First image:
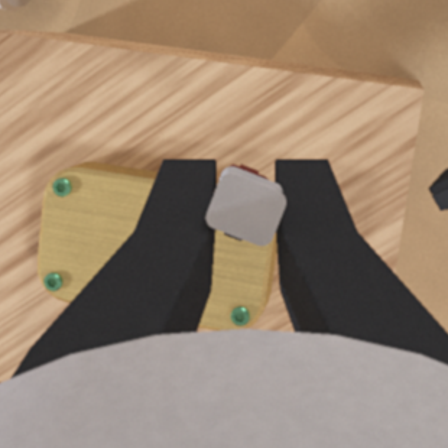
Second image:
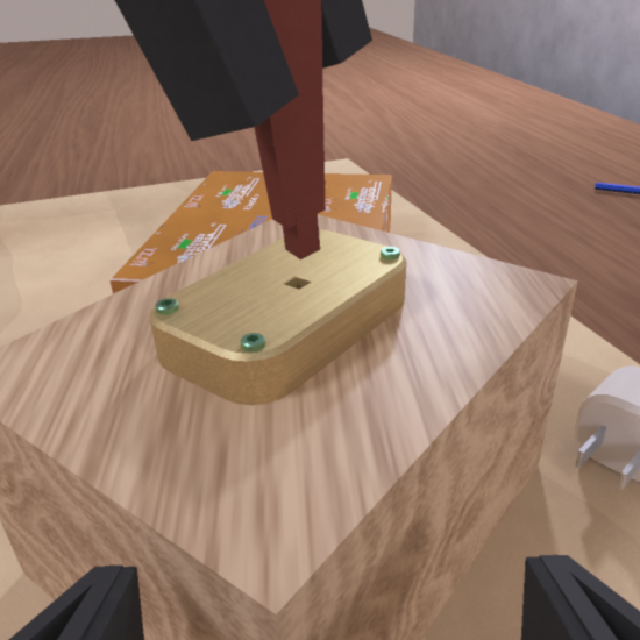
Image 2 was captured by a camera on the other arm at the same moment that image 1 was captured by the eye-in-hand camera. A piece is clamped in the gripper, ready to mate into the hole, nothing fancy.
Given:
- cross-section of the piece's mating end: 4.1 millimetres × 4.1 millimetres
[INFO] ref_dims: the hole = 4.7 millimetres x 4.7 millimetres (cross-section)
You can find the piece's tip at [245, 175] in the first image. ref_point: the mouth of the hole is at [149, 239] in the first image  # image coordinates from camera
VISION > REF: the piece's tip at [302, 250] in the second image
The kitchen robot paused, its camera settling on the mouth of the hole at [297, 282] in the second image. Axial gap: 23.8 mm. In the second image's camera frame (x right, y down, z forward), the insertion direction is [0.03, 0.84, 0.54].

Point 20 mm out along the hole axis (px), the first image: [123, 258]
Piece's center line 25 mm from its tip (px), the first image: [246, 188]
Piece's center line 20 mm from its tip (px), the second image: [290, 131]
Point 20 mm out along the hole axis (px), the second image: [293, 197]
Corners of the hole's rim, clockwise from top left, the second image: [283, 283], [296, 276], [312, 281], [299, 288]
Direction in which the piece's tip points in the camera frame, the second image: [0.06, 0.72, 0.69]
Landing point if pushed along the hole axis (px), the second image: [308, 370]
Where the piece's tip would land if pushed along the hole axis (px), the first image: [263, 161]

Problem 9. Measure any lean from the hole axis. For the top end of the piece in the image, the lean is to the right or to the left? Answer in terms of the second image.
left

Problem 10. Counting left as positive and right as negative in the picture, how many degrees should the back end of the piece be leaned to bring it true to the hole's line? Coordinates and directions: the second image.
-3°

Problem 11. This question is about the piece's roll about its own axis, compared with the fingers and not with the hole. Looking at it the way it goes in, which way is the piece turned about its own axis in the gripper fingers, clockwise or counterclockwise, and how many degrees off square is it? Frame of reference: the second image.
21° clockwise

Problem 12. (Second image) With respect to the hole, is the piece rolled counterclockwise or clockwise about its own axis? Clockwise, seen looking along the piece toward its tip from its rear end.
Clockwise

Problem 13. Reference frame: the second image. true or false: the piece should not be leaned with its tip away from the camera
true

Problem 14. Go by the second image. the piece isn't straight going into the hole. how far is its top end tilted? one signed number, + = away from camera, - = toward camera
-10°

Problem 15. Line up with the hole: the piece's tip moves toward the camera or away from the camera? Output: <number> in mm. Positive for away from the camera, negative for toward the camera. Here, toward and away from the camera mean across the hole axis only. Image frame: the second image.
36
